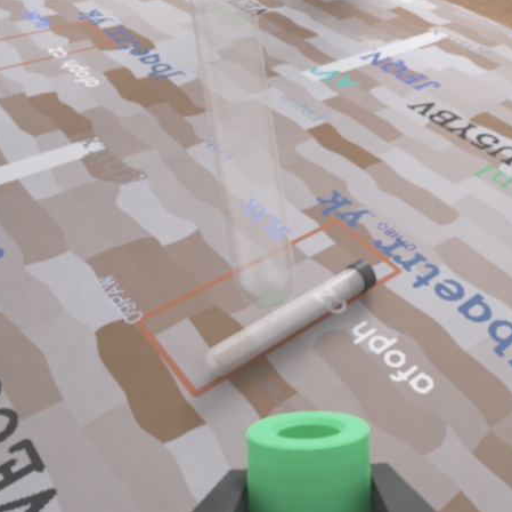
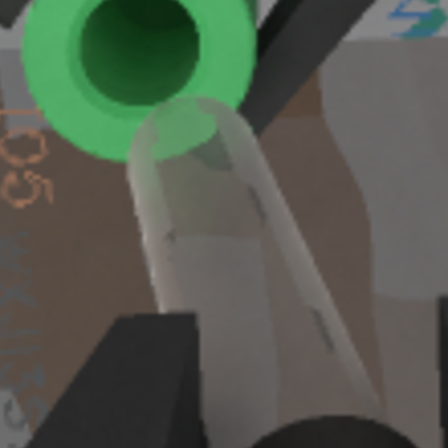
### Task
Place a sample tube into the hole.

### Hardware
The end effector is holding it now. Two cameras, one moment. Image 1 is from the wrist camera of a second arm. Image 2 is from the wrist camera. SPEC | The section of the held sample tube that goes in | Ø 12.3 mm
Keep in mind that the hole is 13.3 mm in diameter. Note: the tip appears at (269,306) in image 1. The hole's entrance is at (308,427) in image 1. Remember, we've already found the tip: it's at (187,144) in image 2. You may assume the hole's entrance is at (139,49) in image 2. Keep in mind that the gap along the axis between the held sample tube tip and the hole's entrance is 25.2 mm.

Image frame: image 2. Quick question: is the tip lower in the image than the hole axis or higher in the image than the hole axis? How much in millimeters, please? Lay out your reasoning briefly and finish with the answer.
Tip at (187,144), hole at (139,49)
Gap along the axis ≈ 25.2 mm
Pushed straight in, it lands at (198,80)
Its miss has a component of 31.8 px toward the bottom of the picture
Scale that way ≈ 9.05 px/mm
Offset = 31.8 / 9.05 = 3.5 mm
So: lower, 3.5 mm
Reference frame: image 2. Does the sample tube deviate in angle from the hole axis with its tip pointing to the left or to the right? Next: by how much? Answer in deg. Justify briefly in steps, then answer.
Tip at (187,144)
50 mm back along its center line: (253,335)
If it were straight, that would be at (151,335)
The difference has a component of 102.1 px to the right
At about 13.9 px/mm, that's 102.1 / 13.9 = 7.3 mm
Its rear end leans asin(7.3 / 50) = 8° that way, so its tip points to the left
So: left, 8°
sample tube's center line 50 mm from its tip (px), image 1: (230,53)
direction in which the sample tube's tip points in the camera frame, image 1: [0.14, 0.98, 0.11]
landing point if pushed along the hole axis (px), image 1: (272,430)
